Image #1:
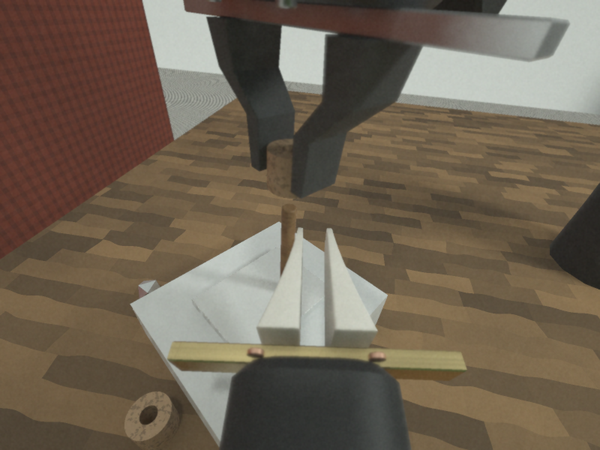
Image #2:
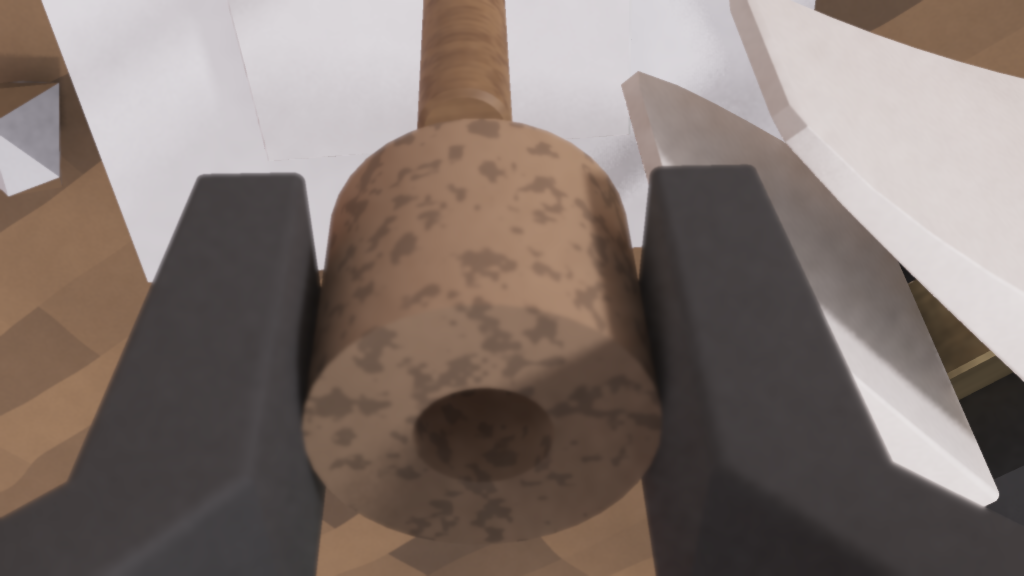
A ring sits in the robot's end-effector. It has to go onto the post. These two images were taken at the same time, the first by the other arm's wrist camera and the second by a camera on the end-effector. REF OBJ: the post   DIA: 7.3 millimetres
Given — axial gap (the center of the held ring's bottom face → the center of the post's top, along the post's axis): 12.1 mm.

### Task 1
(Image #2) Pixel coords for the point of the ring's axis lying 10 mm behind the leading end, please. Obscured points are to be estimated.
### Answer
x=481, y=343
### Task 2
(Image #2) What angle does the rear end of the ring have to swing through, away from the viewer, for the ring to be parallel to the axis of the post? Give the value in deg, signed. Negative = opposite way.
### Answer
1
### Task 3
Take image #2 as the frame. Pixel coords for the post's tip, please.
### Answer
x=465, y=132
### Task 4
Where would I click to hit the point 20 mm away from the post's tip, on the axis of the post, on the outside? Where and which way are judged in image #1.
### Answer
x=290, y=169
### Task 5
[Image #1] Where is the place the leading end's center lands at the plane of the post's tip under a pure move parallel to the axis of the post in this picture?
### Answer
x=289, y=208
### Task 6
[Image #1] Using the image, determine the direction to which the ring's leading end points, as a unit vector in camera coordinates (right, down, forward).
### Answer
[-0.07, 0.79, 0.61]
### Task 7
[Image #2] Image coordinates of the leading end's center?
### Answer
x=479, y=242
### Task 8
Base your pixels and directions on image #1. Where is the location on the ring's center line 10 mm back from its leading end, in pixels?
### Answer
x=291, y=165
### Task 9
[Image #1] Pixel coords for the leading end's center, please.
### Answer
x=290, y=186
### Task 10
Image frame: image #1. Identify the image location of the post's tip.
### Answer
x=289, y=207
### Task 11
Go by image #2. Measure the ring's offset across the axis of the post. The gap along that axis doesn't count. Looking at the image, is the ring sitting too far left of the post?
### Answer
No
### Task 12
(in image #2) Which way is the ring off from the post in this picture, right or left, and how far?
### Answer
Right, 0.9 mm
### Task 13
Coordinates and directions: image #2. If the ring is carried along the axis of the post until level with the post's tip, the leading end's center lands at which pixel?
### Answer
x=477, y=140
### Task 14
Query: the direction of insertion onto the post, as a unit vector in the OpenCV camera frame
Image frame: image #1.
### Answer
[-0.06, 0.78, 0.62]
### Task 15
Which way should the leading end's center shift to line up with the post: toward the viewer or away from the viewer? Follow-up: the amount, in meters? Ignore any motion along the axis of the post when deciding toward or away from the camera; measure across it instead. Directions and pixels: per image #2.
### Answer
0.0008 m toward
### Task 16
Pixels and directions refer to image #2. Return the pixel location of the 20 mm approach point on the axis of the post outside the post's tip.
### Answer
x=466, y=313
